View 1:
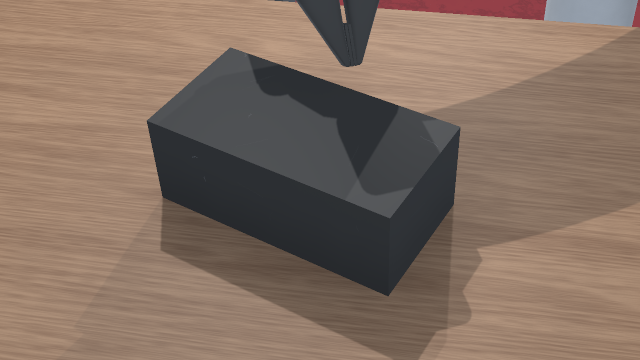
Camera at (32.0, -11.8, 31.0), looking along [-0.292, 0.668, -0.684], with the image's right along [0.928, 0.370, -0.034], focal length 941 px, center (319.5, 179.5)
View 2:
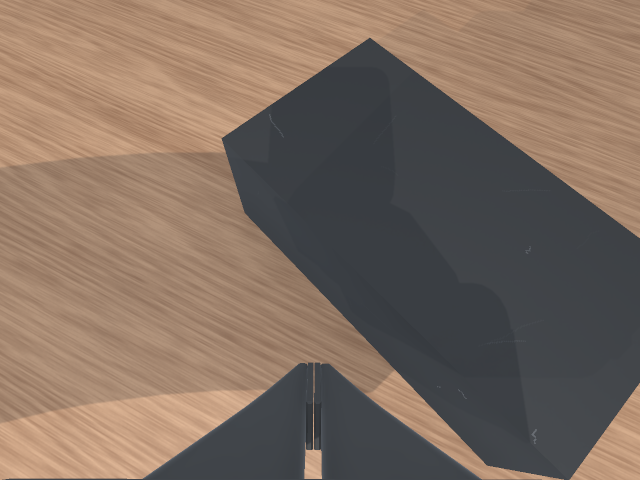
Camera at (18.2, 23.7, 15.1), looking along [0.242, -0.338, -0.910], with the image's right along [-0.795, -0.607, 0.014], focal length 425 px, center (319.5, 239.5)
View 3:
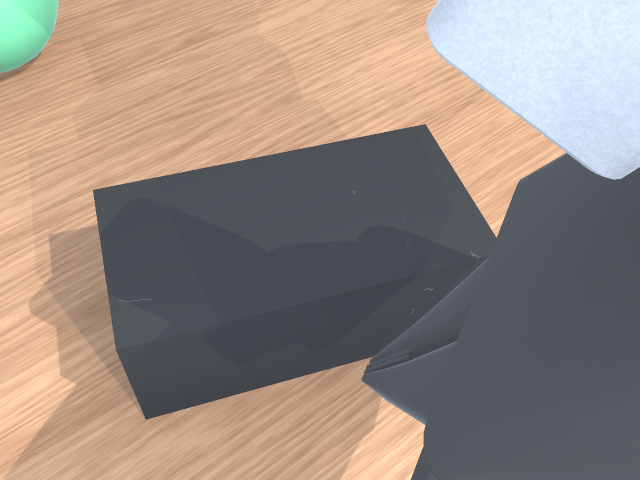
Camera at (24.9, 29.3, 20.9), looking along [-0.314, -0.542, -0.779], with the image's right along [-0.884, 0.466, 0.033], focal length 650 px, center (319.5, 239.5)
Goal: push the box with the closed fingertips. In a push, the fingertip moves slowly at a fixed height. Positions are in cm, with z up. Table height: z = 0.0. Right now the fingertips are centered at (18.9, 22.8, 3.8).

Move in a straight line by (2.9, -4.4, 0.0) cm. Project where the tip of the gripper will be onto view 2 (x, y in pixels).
(327, 199)

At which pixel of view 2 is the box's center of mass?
(426, 242)

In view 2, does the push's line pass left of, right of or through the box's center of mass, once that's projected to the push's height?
Left of it

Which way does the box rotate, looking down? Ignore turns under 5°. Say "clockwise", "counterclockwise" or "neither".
clockwise
